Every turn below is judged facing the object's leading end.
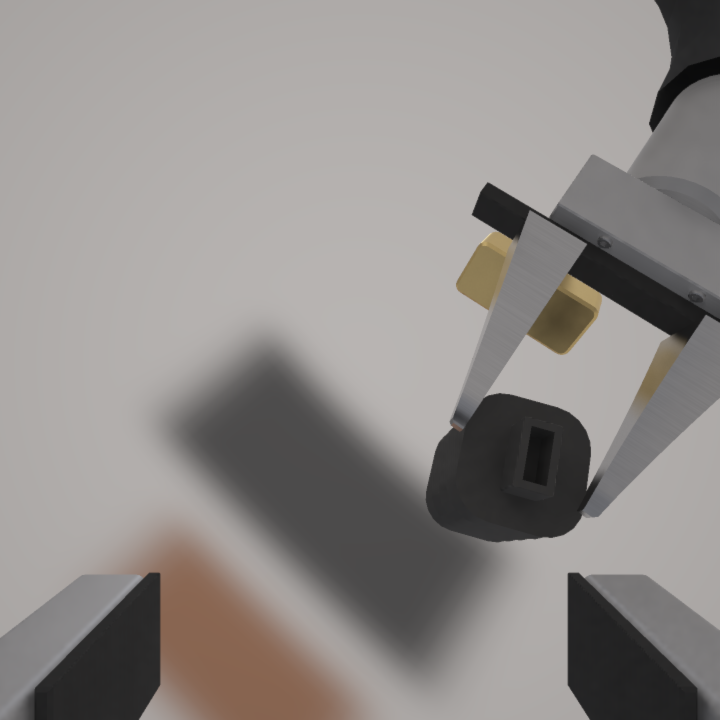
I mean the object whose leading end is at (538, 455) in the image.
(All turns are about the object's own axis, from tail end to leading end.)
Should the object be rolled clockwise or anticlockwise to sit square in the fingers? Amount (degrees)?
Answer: 20 deg clockwise
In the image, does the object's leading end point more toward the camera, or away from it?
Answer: Toward
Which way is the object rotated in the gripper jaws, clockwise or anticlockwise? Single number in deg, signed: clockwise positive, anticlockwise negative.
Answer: -20
